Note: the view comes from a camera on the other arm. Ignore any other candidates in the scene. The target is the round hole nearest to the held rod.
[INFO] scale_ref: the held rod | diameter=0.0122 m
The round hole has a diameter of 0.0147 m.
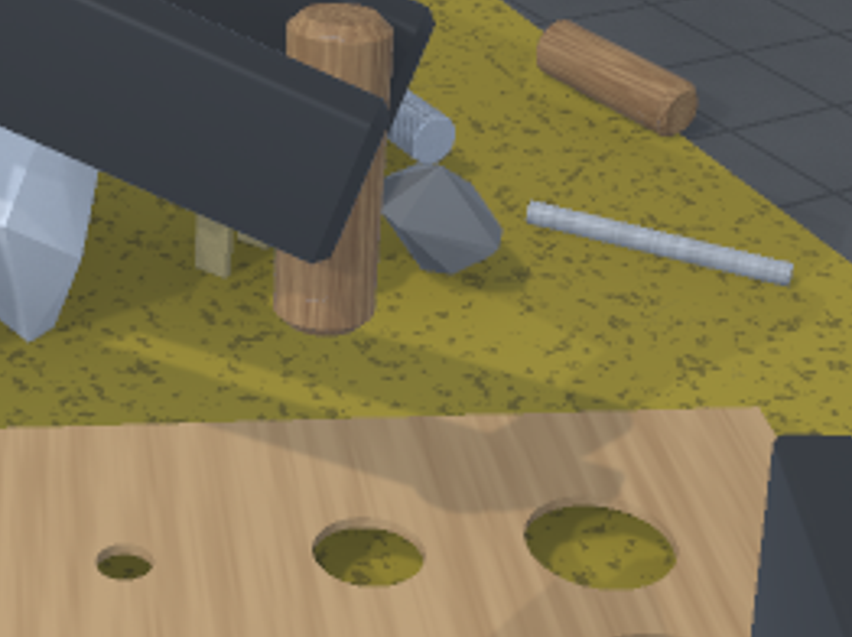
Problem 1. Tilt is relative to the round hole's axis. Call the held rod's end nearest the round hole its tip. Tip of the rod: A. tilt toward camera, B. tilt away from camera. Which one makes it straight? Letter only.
B
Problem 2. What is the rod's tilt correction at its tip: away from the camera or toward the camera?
The tip needs 5.8° away from the camera.
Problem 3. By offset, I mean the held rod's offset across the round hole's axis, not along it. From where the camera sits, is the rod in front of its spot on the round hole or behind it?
in front
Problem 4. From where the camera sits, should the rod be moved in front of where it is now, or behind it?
behind
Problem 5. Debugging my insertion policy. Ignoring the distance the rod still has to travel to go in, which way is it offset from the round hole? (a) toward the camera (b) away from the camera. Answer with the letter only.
a
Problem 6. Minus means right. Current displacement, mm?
8.3 mm
